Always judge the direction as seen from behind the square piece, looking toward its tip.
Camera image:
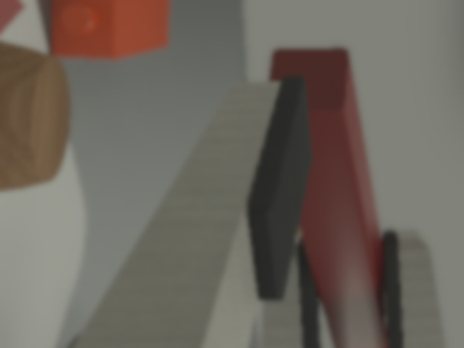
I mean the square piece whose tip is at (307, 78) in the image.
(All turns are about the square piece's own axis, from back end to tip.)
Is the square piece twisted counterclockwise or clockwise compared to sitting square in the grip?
counterclockwise
